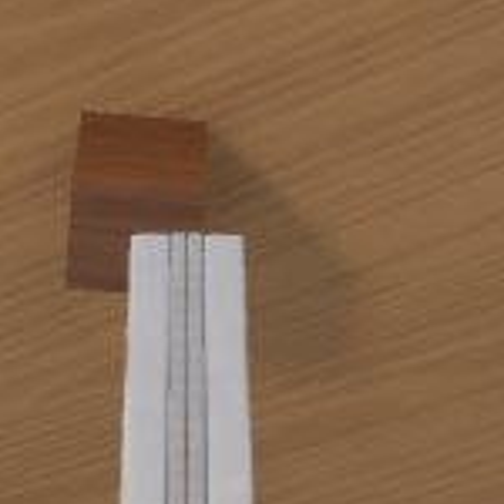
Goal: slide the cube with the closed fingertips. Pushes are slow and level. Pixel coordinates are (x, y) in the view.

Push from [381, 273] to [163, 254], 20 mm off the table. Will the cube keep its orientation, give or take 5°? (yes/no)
no

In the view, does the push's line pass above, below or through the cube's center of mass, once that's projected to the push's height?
Below it

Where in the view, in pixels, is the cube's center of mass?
[136, 203]
